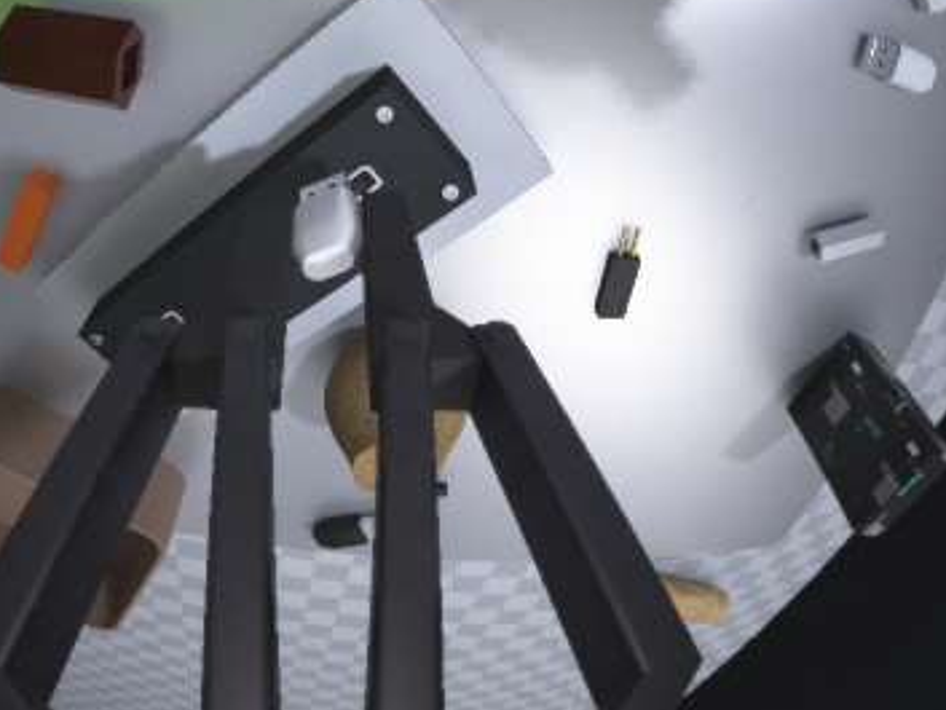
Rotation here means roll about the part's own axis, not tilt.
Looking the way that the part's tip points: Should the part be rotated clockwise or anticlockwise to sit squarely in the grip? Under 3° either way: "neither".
Clockwise

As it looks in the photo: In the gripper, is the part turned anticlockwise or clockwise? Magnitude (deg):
Anticlockwise, 25°
